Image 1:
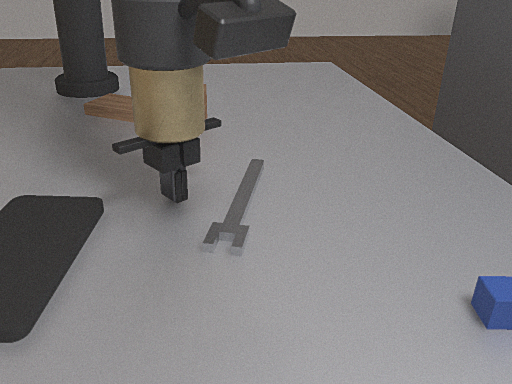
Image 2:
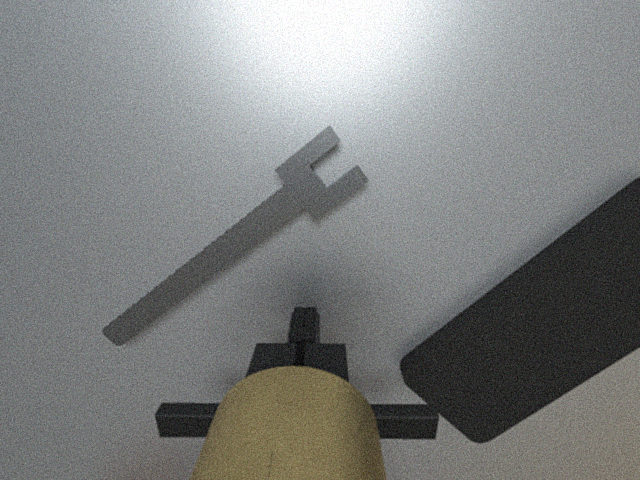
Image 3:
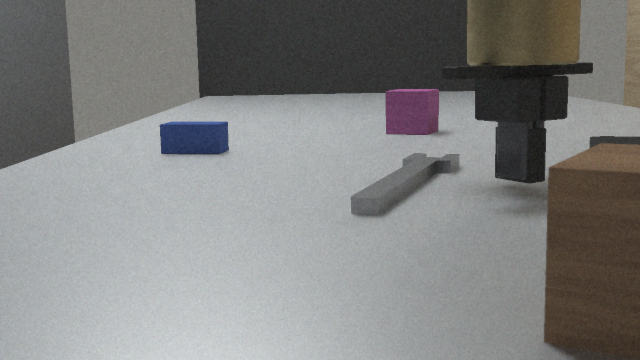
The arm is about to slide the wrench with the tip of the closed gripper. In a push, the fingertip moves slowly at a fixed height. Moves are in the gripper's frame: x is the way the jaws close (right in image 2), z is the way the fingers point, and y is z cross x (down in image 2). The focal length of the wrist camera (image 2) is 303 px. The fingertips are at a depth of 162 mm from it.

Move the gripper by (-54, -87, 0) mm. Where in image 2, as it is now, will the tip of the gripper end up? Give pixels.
(181, 160)

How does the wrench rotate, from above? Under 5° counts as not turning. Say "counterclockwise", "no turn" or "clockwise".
counterclockwise

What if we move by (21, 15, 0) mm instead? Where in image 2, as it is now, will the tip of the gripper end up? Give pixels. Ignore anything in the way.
(345, 351)
